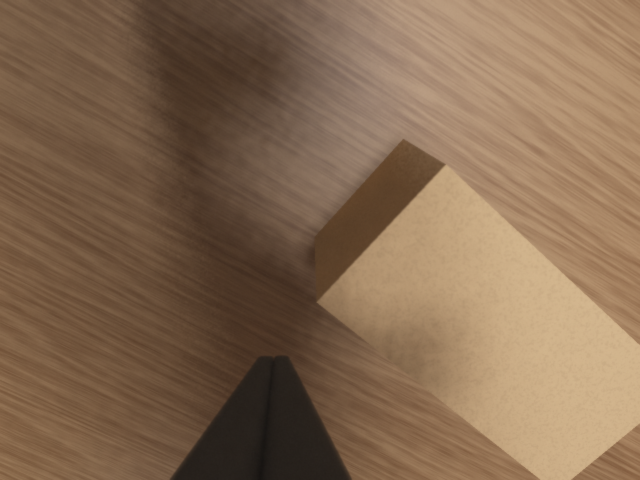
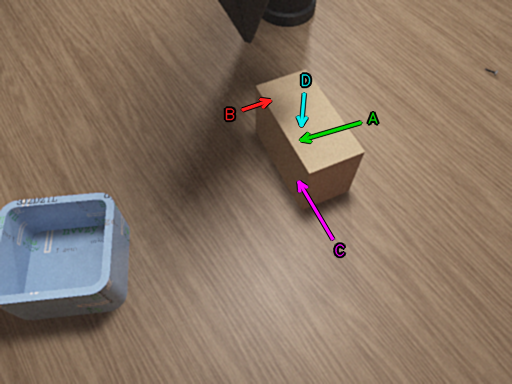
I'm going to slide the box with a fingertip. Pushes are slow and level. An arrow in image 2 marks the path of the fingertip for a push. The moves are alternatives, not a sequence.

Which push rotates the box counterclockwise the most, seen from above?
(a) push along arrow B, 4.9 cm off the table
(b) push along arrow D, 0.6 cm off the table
(b)
